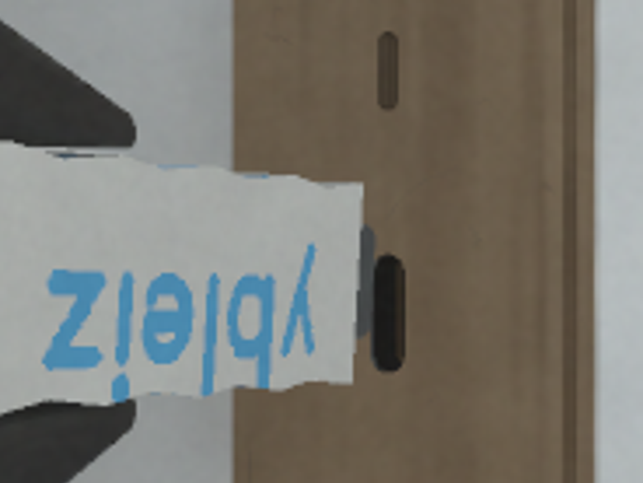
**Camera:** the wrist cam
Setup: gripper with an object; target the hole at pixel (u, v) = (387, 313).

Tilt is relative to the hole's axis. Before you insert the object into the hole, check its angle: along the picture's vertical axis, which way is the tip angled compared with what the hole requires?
Down

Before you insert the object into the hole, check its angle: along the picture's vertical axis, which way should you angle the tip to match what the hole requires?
Up

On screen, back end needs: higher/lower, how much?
Lower, 3°

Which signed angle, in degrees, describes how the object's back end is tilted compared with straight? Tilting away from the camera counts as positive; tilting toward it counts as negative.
+2°

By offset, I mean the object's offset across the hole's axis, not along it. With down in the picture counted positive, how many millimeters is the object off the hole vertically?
-4.1 mm

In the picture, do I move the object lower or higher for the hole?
Move it lower in the picture.

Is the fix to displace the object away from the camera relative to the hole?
Yes
